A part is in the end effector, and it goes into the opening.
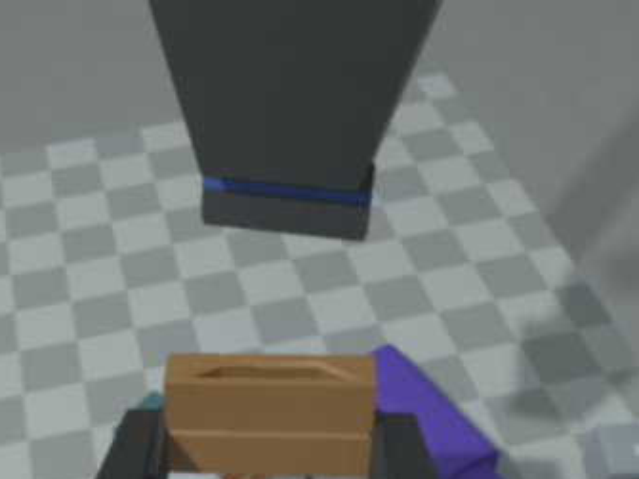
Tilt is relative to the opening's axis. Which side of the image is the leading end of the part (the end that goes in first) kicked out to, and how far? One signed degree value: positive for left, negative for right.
4°

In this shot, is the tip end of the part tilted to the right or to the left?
It's tilted to the left.

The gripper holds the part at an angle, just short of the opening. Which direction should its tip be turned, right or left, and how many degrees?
Right, 4 degrees

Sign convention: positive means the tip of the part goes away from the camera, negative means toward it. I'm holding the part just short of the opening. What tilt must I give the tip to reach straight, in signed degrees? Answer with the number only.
12

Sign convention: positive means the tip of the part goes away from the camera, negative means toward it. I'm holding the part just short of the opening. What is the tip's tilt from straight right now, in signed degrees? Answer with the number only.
-12

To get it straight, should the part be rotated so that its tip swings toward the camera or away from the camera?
Away from the camera

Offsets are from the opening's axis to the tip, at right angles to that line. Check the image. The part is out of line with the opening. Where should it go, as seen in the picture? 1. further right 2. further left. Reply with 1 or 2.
2

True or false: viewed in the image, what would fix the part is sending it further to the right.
False

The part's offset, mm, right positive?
2.3 mm
